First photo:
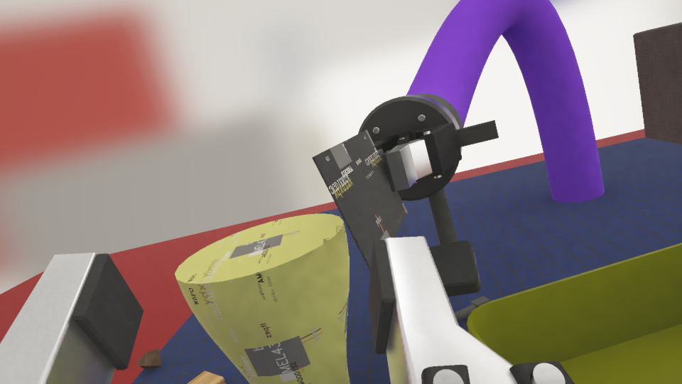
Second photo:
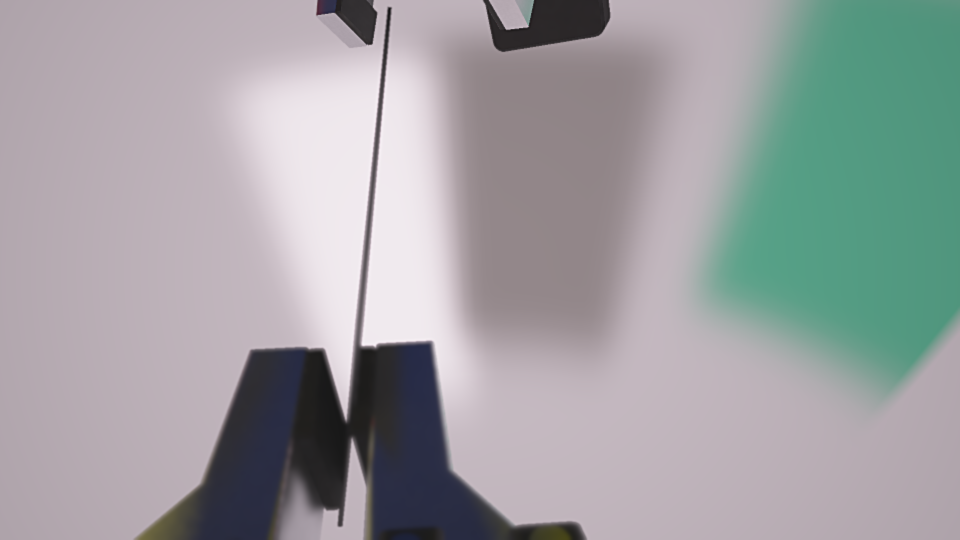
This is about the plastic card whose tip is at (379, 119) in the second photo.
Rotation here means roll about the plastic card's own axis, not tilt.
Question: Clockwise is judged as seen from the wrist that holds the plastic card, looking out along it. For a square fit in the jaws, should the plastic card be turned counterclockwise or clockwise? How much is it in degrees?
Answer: 11° counterclockwise

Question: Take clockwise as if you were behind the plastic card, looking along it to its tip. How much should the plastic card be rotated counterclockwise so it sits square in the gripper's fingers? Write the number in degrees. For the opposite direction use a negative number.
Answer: 11

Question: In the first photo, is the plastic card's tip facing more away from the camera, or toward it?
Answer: toward

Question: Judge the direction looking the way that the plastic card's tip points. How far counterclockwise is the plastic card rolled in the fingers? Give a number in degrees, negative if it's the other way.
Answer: -11

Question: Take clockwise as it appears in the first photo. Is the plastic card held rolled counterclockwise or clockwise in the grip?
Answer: counterclockwise
